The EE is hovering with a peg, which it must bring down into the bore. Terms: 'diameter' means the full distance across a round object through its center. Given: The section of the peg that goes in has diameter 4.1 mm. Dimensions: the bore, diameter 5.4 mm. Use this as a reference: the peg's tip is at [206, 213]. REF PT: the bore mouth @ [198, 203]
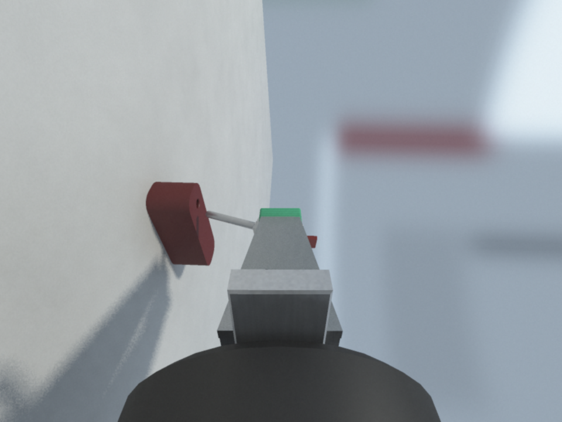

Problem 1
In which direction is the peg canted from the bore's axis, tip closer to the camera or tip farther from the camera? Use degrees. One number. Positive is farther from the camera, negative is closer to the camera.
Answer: 19
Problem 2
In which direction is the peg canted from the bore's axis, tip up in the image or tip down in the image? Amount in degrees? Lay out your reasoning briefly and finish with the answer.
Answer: Tip at [206, 213]
30 mm back along its center line: [253, 225]
If it were straight, that would be at [259, 215]
The difference has a component of 10.3 px down in the image
At about 1.85 px/mm, that's 10.3 / 1.85 = 5.6 mm
Its tail end leans asin(5.6 / 30) = 11° that way, so its tip points up in the image
=> 11° up
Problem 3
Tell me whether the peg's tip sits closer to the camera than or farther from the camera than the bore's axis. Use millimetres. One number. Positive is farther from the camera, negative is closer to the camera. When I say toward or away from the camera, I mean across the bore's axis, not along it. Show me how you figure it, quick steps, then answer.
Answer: Tip at [206, 213], bore at [198, 203]
Gap along the axis ≈ 5.4 mm
Pushed straight in, it lands at [196, 213]
Its miss has a component of 1.0 px closer to the camera
Scale that way ≈ 0.58 px/mm
Offset = 1.0 / 0.58 = 1.7 mm
=> -1.7
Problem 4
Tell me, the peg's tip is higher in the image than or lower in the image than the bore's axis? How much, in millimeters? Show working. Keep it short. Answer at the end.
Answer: Tip at [206, 213], bore at [198, 203]
Gap along the axis ≈ 5.4 mm
Pushed straight in, it lands at [196, 213]
Its miss has a component of 9.4 px down in the image
Scale that way ≈ 1.77 px/mm
Offset = 9.4 / 1.77 = 5.3 mm
=> 5.3 mm lower
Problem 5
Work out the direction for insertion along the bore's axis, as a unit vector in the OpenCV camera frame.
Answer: [-1.00, -0.03, 0.04]
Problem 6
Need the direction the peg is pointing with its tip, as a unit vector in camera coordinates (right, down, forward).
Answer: [-0.91, -0.21, 0.35]
